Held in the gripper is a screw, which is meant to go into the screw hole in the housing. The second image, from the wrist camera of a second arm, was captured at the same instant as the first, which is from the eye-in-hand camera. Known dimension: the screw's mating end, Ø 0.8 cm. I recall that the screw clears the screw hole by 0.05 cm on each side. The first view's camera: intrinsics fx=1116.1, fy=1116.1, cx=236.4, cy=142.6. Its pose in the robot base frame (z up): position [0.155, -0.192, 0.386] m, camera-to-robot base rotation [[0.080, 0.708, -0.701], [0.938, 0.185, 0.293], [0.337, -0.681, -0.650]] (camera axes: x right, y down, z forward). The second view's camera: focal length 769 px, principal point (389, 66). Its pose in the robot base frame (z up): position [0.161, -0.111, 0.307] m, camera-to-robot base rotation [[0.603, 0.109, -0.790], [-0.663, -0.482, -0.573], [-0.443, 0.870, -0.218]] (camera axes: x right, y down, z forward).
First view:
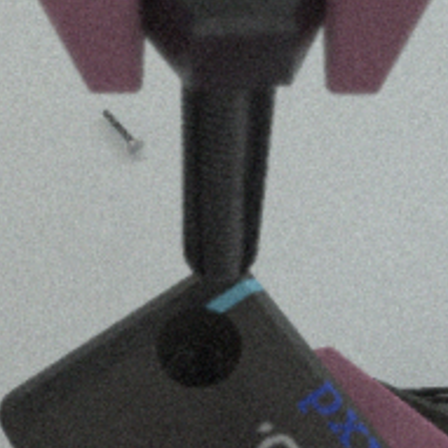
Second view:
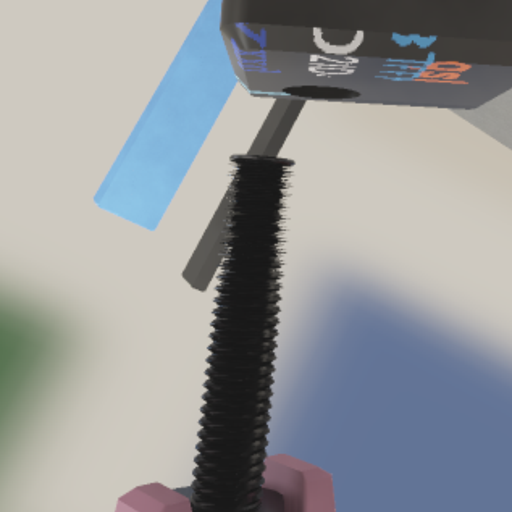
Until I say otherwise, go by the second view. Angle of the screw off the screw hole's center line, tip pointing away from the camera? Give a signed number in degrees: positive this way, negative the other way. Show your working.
Tip at (262, 157)
30 mm back along its center line: (233, 430)
If it were straight, that would be at (243, 431)
The difference has a component of 0.7 px away from the camera
At about 2.53 px/mm, that's 0.7 / 2.53 = 0.3 mm
Its rear end leans asin(0.3 / 30) = 1° that way, so its tip points toward the camera
Answer: -1
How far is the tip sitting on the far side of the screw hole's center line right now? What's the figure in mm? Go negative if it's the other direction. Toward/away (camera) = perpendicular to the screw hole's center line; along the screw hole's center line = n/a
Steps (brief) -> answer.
The second view: tip at (262, 157), screw hole at (321, 92)
The first view: tip at (219, 249), screw hole at (199, 346)
Let g be the gap along the axis, d the offset away from the second view's camera, and s the offset to the right in the second view
s ≈ -6.3 mm
In the second view it looks 8.0 mm out along the axis: 0.99 g + 0.16 d + 0.01 s = 8.0
In the first view it looks 9.7 mm out along the axis: 0.35 g + 0.79 d - 0.51 s = 9.7
Solving: g = 7.3 mm, d = 5.0 mm
Answer: +5.0
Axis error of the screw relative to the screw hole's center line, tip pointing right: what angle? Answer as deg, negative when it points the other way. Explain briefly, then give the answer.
Tip at (262, 157)
30 mm back along its center line: (233, 430)
If it were straight, that would be at (243, 431)
The difference has a component of 9.9 px left
At about 9.23 px/mm, that's 9.9 / 9.23 = 1.1 mm
Its rear end leans asin(1.1 / 30) = 2° that way, so its tip points right
Answer: +2
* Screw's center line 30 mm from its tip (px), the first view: (229, 78)
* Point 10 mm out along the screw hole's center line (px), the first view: (197, 310)
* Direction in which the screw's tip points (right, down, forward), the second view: [0.08, -0.98, 0.19]
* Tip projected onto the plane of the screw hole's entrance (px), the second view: (267, 96)
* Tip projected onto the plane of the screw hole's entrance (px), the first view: (219, 278)
